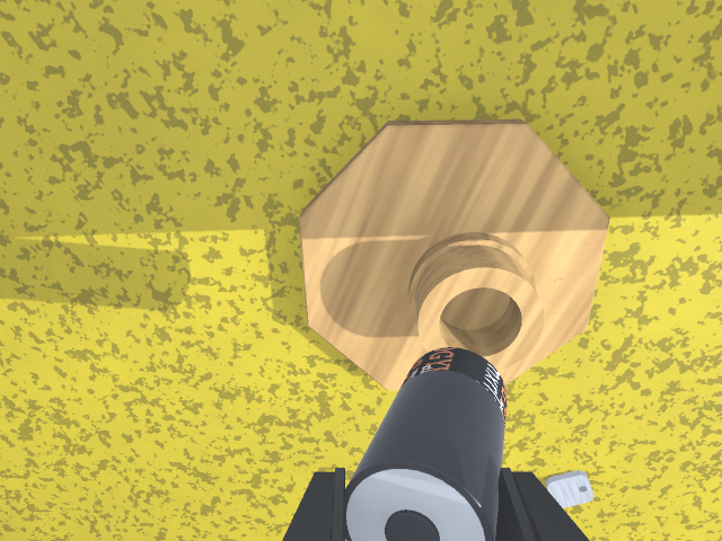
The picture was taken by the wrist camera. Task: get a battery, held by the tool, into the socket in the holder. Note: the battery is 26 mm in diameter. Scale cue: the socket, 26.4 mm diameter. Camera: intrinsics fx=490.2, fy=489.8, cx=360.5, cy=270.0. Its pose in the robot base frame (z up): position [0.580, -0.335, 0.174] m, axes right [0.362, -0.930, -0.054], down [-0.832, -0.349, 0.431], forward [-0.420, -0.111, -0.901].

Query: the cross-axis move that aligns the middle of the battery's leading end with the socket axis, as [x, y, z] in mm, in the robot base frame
[4.0, -11.7, 0.0]

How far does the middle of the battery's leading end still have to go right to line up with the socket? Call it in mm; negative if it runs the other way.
+12

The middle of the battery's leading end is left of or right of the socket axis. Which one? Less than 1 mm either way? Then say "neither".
left

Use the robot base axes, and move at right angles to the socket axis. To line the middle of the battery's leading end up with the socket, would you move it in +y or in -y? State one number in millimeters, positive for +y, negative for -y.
-12

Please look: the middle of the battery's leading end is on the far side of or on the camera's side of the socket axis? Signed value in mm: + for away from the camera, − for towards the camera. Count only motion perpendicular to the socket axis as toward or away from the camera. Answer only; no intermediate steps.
-4

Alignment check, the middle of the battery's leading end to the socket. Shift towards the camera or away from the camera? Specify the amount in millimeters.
away, 4 mm

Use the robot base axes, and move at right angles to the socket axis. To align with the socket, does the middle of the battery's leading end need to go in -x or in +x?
+x

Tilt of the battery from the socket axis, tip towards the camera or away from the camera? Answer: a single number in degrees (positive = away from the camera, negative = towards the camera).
+15

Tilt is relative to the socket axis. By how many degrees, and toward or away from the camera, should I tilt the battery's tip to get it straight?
15 degrees, toward the camera.

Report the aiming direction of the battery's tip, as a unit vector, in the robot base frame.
[-0.08, -0.32, -0.94]

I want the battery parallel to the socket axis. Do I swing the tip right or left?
left

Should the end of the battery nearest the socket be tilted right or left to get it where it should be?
left
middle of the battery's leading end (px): (455, 393)
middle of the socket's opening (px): (480, 323)
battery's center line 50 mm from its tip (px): (412, 532)
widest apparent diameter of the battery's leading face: 104 px
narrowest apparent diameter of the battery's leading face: 89 px
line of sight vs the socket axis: 33 degrees
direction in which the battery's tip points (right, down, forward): [0.32, -0.23, 0.92]

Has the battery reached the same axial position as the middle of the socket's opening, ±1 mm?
no
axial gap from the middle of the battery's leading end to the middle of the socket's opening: 36 mm
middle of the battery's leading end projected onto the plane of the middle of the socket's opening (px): (442, 321)
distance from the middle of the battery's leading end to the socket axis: 12 mm
